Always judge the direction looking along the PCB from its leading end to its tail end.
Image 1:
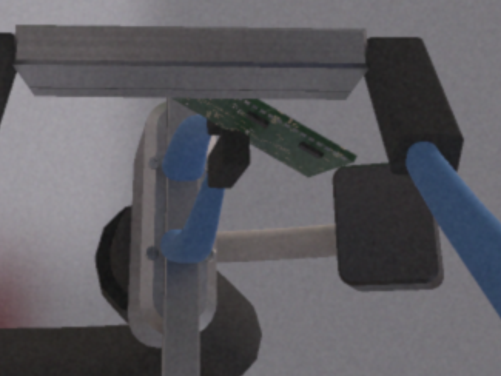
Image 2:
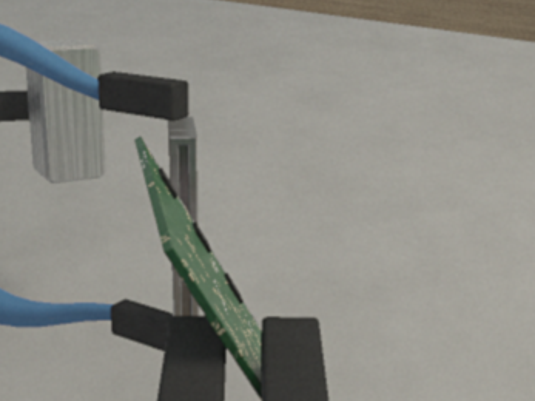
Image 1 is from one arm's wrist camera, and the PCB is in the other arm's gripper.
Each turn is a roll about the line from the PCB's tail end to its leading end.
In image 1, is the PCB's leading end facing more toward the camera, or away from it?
toward

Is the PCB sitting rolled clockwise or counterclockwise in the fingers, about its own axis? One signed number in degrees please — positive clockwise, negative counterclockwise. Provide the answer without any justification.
29.3
